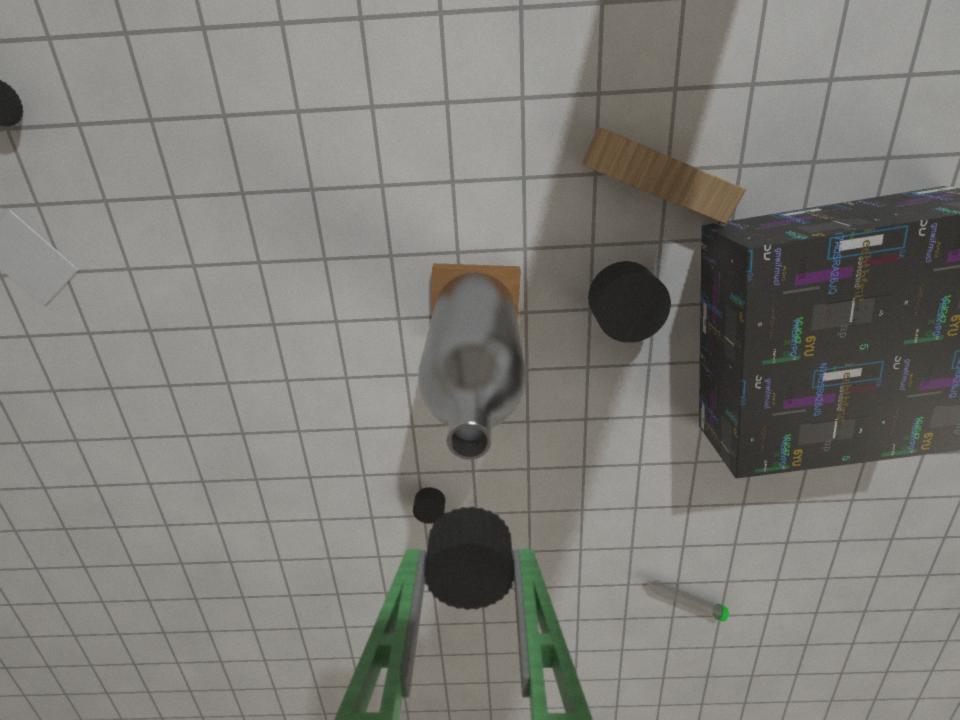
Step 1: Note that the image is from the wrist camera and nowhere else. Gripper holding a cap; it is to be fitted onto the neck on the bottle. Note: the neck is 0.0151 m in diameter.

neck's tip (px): x=469, y=441
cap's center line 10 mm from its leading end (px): x=469, y=569
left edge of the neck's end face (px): x=446, y=440
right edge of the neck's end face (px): x=491, y=442
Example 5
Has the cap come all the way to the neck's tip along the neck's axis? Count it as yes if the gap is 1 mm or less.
no
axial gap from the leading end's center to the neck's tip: 44 mm
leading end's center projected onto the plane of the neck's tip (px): x=473, y=443
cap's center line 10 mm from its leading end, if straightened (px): x=468, y=569
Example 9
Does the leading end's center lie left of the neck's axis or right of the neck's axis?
right
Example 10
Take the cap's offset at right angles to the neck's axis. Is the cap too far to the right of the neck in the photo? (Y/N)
Y
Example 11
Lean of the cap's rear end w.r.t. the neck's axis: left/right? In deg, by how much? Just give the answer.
right, 0.9°
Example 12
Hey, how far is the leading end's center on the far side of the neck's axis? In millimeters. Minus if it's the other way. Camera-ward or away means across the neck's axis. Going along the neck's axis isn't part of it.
1
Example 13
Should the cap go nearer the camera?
Yes
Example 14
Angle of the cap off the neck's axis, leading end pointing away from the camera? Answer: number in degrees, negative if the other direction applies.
0.7
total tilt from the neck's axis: 1.1°
